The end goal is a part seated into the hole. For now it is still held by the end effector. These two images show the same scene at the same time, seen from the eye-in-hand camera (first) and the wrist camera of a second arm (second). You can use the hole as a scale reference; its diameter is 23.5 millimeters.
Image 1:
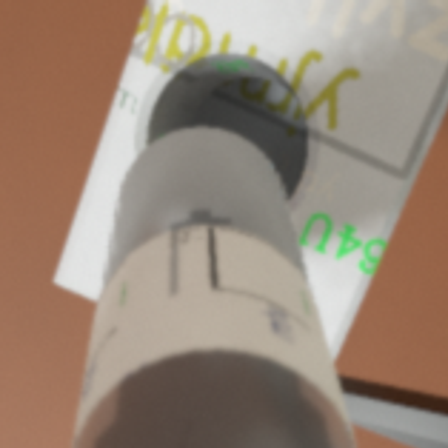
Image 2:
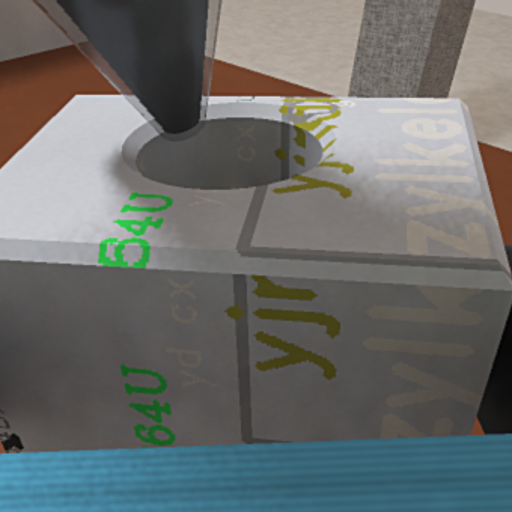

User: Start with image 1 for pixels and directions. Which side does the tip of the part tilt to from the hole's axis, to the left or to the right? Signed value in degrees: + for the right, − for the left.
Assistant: -6
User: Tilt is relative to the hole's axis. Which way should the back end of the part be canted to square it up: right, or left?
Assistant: It should be canted left.
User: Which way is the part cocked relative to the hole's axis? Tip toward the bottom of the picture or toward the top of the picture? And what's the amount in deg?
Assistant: up, 12 deg
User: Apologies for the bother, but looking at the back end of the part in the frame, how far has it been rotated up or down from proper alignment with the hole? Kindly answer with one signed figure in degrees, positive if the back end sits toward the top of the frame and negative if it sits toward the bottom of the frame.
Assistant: -12°
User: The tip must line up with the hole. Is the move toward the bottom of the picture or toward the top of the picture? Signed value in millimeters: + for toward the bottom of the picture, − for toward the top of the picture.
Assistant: -5.0
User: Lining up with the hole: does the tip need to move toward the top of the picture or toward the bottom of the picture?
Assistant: up
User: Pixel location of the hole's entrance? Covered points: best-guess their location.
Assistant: (226, 144)
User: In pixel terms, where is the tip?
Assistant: (200, 183)
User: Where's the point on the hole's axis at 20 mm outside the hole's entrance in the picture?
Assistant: (214, 143)
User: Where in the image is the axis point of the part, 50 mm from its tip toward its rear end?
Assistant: (205, 297)
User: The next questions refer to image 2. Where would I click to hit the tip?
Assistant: (183, 128)
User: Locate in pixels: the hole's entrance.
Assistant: (228, 140)
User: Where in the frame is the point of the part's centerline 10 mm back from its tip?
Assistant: (158, 49)
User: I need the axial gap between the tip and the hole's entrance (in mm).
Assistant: 0.8 mm
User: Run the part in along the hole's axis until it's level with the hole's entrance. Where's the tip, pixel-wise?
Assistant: (183, 134)
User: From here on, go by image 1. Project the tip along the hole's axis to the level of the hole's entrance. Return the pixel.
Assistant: (200, 183)
